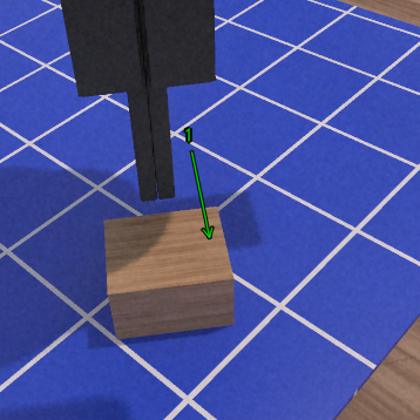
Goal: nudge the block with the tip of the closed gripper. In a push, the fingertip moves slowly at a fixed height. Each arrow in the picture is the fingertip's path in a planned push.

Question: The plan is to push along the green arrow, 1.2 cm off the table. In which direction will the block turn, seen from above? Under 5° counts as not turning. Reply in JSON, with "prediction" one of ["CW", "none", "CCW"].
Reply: {"prediction": "CW"}
